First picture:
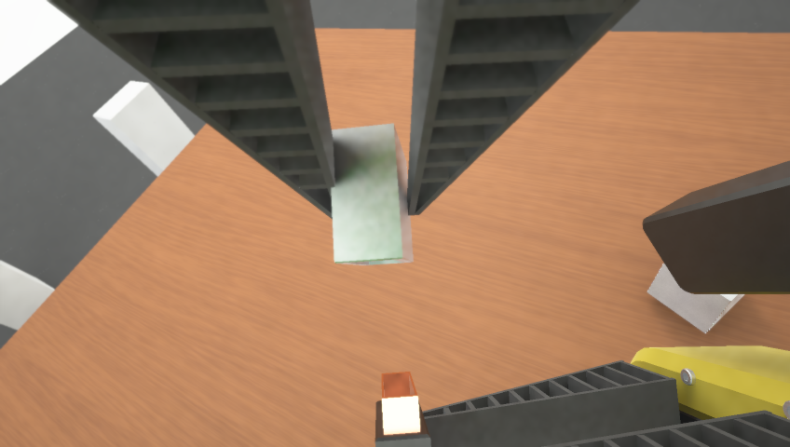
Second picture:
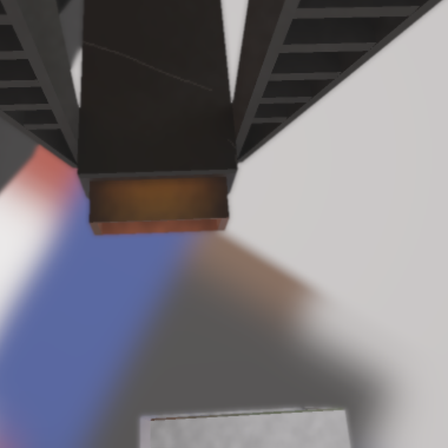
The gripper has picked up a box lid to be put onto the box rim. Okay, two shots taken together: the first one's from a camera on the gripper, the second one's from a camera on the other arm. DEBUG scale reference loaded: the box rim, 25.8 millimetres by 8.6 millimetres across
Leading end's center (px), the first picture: x=379, y=262
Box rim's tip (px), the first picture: x=397, y=383
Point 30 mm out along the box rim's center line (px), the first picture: x=390, y=271
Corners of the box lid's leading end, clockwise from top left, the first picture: x=334, y=263, x=402, y=258, x=413, y=262, x=362, y=265
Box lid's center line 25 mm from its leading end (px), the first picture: x=373, y=165
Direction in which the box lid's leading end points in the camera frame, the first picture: [0.06, 0.99, -0.14]
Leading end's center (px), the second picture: x=237, y=412
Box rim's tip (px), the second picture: x=159, y=227
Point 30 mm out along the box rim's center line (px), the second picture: x=165, y=401
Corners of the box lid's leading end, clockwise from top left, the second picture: x=139, y=415, x=308, y=406, x=344, y=407, x=150, y=418
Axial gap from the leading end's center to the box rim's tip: 32.1 mm
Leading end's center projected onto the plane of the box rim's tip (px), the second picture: x=222, y=229
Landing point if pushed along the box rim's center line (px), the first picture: x=387, y=397
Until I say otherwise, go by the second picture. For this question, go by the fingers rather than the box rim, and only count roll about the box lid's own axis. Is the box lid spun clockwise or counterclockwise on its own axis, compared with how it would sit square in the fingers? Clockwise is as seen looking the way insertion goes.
Clockwise
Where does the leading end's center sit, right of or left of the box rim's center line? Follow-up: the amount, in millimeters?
Right, 12.0 mm
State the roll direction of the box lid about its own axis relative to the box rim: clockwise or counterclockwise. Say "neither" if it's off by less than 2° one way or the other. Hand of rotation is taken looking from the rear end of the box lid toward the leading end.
Clockwise
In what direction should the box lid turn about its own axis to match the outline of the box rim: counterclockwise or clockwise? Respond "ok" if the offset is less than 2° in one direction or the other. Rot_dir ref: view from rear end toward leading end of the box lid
Counterclockwise
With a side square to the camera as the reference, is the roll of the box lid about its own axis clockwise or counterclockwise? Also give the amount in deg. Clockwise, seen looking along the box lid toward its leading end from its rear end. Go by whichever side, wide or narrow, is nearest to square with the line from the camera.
Clockwise, 16°
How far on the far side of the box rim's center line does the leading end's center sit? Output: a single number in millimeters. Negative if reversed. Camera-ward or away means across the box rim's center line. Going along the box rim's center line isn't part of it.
3.7
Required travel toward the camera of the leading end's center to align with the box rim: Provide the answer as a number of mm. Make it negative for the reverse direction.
3.7
